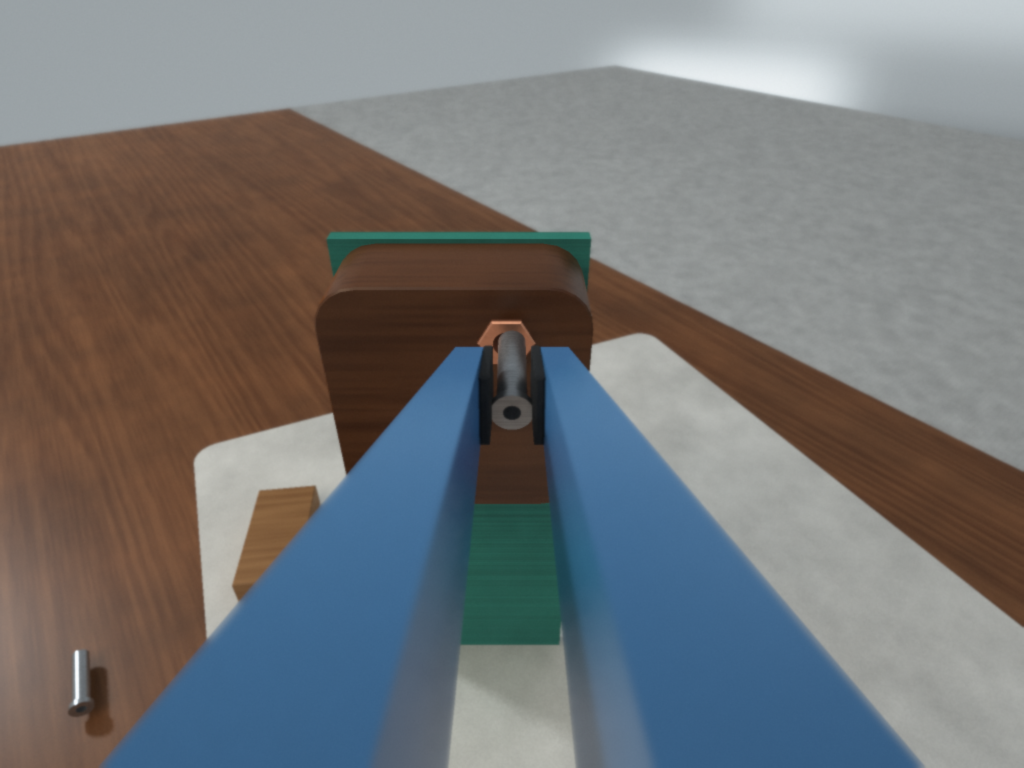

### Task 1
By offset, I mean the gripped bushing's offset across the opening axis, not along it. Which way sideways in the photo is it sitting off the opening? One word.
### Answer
right

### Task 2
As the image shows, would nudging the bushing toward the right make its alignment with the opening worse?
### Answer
Yes

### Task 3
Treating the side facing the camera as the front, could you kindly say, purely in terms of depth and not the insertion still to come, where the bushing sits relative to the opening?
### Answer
In front of it

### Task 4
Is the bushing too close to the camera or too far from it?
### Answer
Too close
